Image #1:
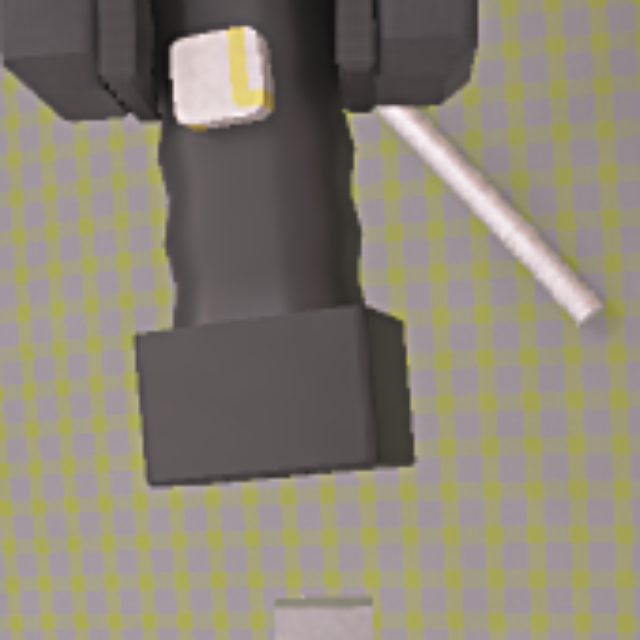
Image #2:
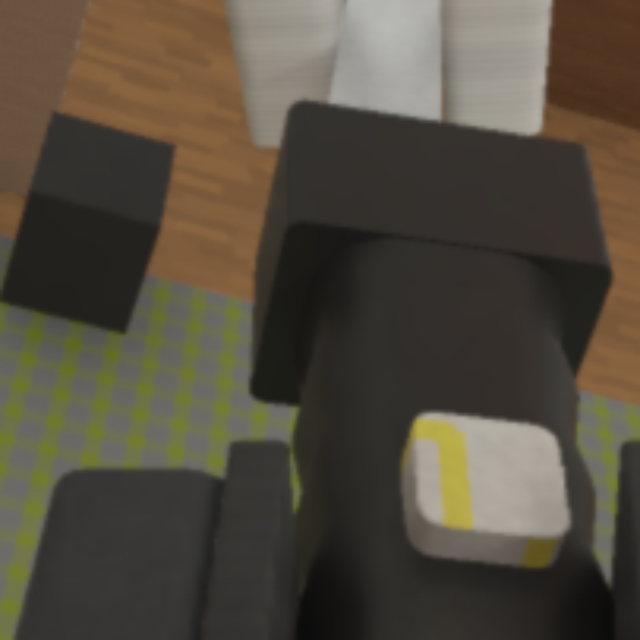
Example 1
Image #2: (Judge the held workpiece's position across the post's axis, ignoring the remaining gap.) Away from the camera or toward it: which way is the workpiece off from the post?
toward

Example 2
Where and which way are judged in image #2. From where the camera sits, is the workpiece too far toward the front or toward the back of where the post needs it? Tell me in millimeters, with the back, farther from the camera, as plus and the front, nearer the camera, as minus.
-0.9 mm

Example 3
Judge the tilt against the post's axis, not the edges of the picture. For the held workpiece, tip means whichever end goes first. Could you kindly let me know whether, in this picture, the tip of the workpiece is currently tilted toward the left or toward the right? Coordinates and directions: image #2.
The tip is tilted toward the left.

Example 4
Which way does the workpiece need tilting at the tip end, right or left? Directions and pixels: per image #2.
Right

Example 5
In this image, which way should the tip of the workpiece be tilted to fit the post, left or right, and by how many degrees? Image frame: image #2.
Right, 5 degrees

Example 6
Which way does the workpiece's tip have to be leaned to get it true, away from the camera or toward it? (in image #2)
Away

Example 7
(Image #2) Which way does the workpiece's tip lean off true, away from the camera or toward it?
Toward

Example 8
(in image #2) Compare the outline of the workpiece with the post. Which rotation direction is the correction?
Counterclockwise

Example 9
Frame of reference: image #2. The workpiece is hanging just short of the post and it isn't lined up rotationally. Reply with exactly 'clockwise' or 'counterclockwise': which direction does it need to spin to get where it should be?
counterclockwise

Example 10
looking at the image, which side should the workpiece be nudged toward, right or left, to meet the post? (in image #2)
left

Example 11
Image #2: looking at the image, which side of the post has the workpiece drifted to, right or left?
right

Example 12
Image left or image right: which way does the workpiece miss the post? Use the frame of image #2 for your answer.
Image right
